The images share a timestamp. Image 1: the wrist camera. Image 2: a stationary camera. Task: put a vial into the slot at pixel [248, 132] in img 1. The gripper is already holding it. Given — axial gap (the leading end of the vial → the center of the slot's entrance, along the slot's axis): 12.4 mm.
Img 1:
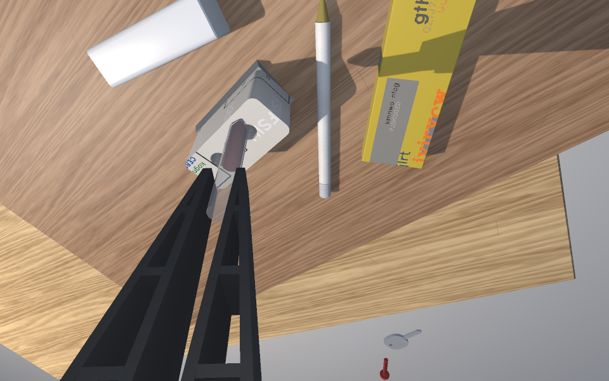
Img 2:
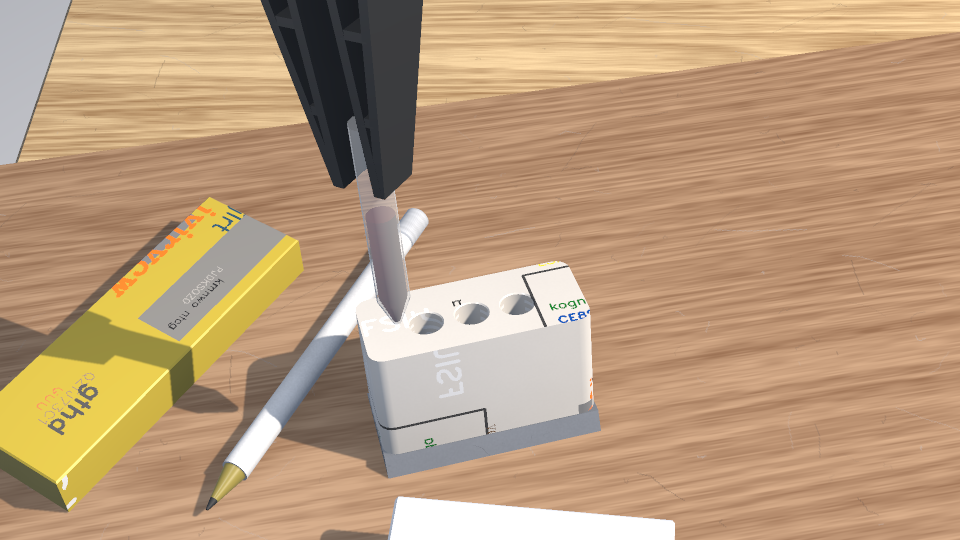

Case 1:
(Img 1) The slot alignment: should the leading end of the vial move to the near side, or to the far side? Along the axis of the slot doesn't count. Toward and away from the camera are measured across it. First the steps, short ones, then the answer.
Img 1: tip at (241, 120), slot at (248, 132)
Img 2: tip at (397, 321), slot at (425, 322)
Let g be the gap along the axis, d the offset away from img 1's camera, and s the offset to the right in img 1
s ≈ -5.6 mm
In img 1 it looks -5.6 mm out along the axis: 0.55 g + 0.84 d + 0.02 s = -5.6
In img 2 it looks 1.4 mm out along the axis: 0.78 g + 0.36 d + 0.51 s = 1.4
Solving: g = 12.1 mm, d = -14.5 mm
Answer: far side
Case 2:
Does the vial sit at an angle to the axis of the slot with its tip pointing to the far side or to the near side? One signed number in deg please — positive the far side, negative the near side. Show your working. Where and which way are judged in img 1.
Tip at (241, 120)
50 mm back along its center line: (228, 177)
If it were straight, that would be at (226, 177)
The difference has a component of 0.5 px to the near side
At about 1.67 px/mm, that's 0.5 / 1.67 = 0.3 mm
Its tail end leans asin(0.3 / 50) = 0° that way
Answer: 0
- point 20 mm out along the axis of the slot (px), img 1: (244, 151)
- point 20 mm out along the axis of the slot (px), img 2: (419, 273)
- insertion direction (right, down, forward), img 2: [0.08, 0.79, 0.60]
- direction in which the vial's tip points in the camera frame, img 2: [0.09, 0.80, 0.60]
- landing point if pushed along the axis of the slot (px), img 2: (401, 352)
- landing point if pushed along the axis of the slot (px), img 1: (244, 109)
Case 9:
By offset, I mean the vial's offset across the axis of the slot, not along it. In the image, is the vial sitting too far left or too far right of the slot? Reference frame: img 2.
Left
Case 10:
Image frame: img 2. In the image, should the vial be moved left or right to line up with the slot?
Right
